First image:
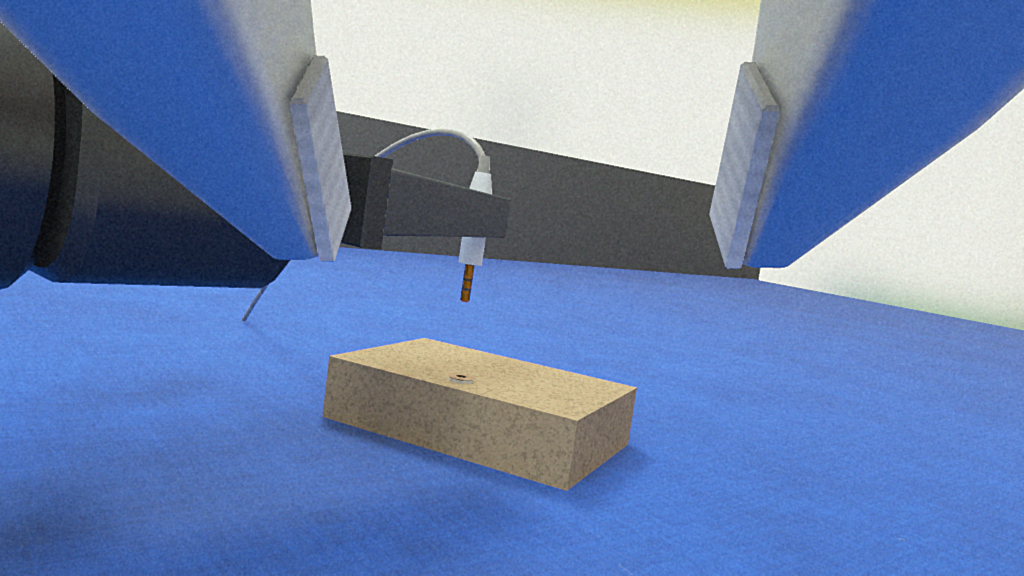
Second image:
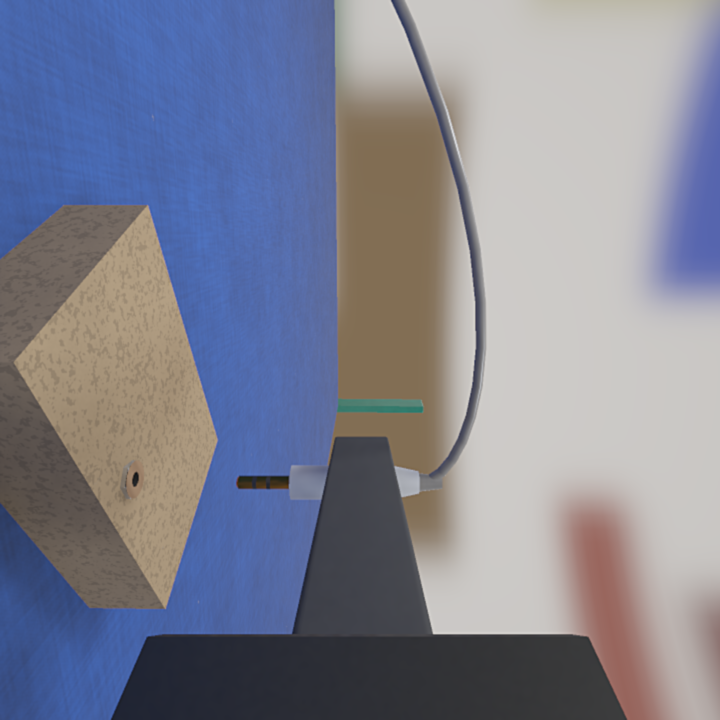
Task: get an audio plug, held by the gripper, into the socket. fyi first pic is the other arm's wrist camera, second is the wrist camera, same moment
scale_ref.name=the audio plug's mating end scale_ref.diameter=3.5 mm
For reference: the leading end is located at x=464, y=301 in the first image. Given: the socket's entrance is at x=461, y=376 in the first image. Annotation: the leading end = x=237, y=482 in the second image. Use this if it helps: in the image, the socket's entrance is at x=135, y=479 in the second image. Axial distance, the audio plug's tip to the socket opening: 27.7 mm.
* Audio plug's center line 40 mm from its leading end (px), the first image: x=480, y=191
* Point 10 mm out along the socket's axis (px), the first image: x=464, y=349
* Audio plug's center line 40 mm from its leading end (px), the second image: x=392, y=482
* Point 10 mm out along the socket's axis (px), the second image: x=173, y=479
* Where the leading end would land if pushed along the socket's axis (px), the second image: x=130, y=481
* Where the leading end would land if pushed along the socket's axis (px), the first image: x=454, y=376
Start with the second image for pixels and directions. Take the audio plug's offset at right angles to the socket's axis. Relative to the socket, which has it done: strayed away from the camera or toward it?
toward
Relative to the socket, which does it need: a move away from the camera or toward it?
away
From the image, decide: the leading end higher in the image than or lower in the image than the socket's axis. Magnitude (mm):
Lower, 0.5 mm
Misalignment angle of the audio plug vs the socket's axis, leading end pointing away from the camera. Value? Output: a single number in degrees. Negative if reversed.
-1
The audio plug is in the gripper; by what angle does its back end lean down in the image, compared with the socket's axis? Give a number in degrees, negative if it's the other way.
-1
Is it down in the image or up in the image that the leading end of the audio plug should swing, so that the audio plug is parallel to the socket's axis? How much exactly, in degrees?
Up, 1 deg
